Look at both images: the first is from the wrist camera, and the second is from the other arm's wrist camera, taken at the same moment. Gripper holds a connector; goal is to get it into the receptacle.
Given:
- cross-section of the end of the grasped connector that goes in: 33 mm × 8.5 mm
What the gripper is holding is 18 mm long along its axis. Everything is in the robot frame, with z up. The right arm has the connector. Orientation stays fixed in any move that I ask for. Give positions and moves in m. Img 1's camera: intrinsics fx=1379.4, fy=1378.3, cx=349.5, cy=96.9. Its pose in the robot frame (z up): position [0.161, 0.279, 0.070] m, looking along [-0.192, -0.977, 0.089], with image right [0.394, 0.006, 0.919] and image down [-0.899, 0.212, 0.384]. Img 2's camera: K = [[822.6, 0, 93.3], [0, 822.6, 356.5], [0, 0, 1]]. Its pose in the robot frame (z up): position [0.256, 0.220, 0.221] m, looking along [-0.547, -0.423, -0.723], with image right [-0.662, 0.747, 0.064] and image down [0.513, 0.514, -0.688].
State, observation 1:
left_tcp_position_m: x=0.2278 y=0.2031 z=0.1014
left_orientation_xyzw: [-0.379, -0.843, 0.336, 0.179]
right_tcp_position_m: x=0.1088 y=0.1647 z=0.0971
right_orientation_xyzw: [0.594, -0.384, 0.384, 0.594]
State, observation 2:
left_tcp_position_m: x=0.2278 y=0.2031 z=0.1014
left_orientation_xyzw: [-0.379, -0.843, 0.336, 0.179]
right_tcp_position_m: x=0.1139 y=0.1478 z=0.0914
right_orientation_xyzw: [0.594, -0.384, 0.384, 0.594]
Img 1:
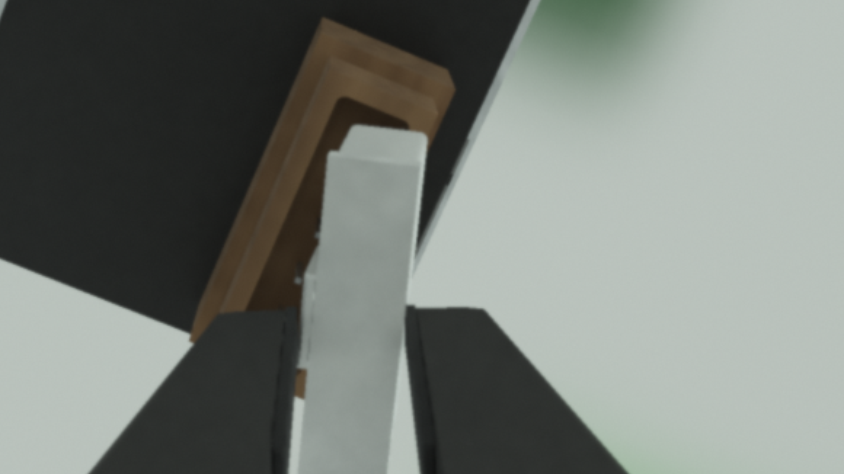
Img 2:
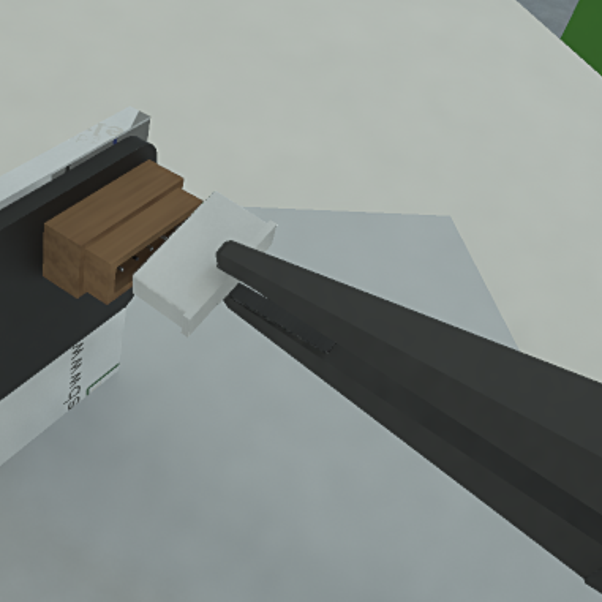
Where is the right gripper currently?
x=0.1139 y=0.1478 z=0.0914
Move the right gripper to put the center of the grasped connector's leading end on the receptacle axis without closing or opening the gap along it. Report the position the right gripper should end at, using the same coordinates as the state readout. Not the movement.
x=0.1133 y=0.1478 z=0.0848
